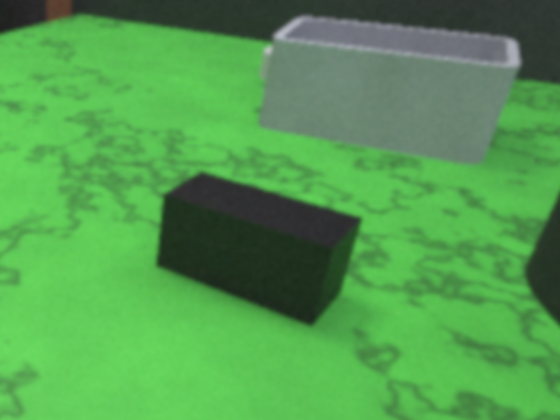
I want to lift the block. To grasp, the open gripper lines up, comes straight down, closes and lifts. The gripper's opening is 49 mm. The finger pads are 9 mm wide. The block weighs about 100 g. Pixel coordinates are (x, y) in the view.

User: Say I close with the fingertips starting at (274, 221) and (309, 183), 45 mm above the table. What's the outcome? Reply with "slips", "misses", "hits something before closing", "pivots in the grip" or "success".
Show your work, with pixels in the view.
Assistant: Way in: clear.
Between the pads: nothing. They close 5 mm short of it.
Answer: misses
